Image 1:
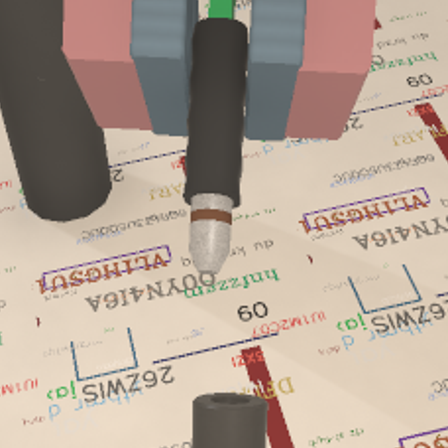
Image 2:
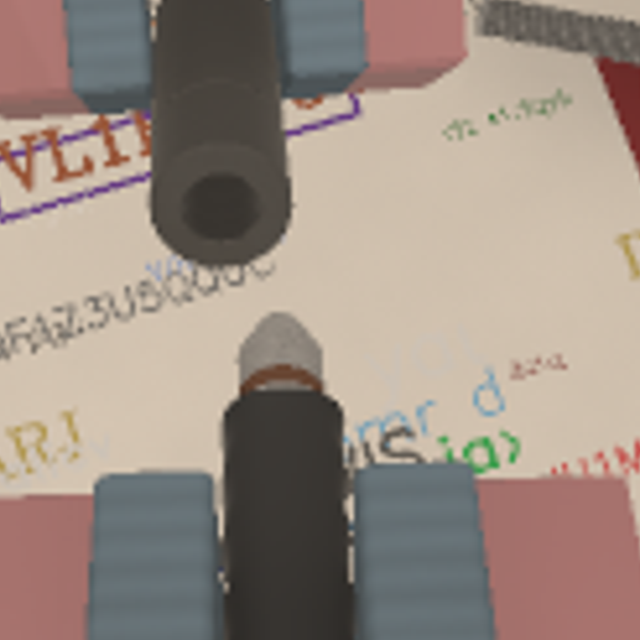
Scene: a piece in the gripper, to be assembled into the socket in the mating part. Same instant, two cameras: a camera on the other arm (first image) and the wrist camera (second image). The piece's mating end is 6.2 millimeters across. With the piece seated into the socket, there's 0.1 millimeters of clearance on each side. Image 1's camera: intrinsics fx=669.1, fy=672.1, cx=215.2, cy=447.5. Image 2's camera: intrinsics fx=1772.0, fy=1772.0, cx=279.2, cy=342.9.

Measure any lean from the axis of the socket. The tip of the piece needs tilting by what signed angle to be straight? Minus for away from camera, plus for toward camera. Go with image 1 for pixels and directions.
-11.7°

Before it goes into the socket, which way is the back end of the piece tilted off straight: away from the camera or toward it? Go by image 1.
The back end is tilted 11.7° away from the camera.

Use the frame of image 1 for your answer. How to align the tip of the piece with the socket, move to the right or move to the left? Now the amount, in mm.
4 mm right

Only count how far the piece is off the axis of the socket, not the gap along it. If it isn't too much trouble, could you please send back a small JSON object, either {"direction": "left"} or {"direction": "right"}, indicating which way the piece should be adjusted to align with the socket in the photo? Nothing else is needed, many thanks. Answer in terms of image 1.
{"direction": "right"}

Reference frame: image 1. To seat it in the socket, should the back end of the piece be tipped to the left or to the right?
left
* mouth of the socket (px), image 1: (230, 399)
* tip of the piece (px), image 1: (208, 272)
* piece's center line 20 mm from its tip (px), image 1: (215, 135)
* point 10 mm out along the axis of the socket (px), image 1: (232, 336)
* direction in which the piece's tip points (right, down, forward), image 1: [-0.06, 1.00, 0.07]
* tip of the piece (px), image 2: (279, 327)
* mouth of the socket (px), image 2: (221, 208)
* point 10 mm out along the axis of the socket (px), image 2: (223, 270)
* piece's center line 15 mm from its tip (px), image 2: (284, 481)
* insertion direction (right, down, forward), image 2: [-0.05, -0.55, 0.83]
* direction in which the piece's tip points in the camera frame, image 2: [-0.02, -0.71, 0.71]
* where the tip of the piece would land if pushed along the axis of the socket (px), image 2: (268, 200)
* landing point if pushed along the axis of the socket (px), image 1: (205, 399)

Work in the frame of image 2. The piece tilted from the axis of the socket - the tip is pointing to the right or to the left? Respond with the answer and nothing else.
right

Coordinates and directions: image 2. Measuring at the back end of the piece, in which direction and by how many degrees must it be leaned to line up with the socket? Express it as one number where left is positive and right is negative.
-1.8°
